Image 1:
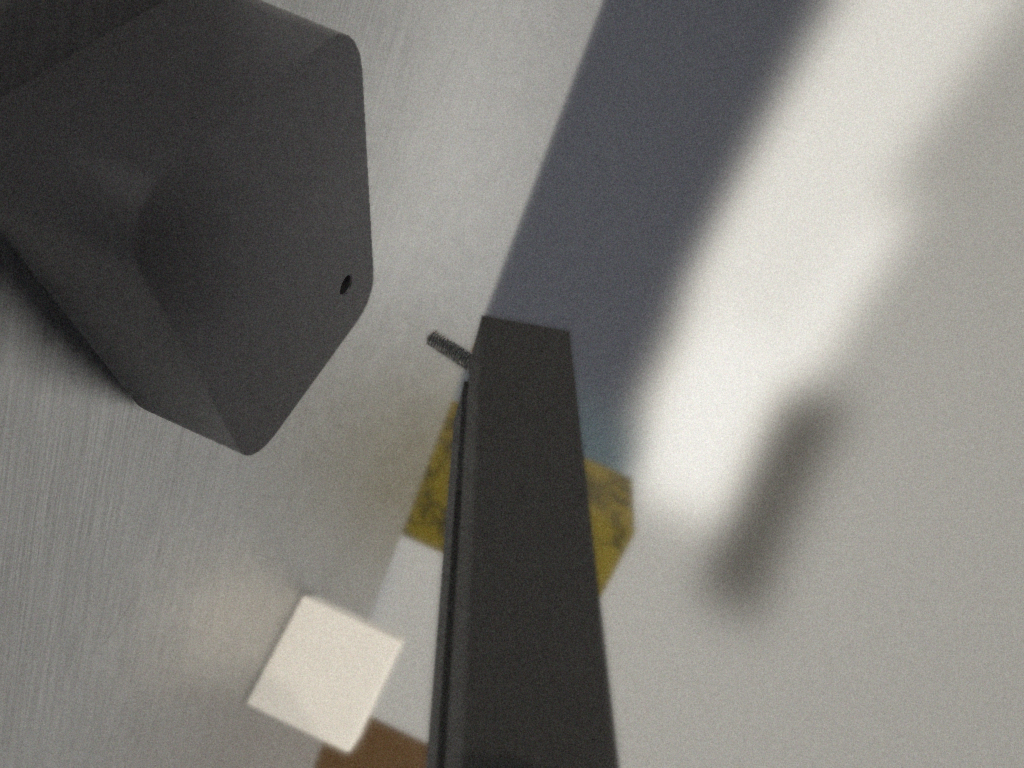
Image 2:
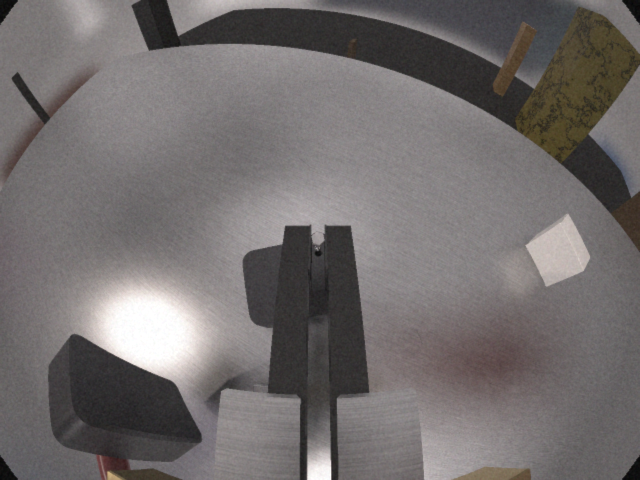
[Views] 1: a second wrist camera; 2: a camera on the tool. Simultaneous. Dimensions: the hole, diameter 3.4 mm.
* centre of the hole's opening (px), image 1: (346, 285)
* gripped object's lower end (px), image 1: (431, 336)
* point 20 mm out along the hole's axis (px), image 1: (457, 333)
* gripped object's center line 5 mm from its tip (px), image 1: (456, 353)
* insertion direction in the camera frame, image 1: [-0.92, -0.40, 0.06]
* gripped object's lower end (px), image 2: (317, 247)
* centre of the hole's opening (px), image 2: (318, 252)
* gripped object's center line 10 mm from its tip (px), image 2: (317, 243)
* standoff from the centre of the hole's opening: 17 mm
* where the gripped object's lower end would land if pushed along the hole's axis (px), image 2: (317, 259)
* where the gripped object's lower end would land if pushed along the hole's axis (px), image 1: (334, 295)
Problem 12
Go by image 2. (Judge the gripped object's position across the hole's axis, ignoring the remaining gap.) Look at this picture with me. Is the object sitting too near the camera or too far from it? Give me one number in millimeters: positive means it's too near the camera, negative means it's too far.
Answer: +4 mm
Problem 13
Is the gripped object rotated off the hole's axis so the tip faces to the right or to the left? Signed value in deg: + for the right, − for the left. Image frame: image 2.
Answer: -0.5
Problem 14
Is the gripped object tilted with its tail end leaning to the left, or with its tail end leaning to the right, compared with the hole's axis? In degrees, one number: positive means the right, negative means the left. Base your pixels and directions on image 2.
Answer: 0.5
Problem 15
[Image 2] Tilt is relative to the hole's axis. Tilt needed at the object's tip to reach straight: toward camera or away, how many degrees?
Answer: Toward, 12.7°
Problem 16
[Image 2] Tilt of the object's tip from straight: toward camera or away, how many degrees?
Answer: Away, 12.7°
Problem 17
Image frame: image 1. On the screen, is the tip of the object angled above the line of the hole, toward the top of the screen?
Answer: Yes
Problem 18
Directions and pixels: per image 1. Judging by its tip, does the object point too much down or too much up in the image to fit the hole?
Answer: up
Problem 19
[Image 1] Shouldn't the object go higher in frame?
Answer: Yes
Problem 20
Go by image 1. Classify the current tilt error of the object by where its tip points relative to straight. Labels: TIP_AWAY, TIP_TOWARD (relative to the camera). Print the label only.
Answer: TIP_AWAY
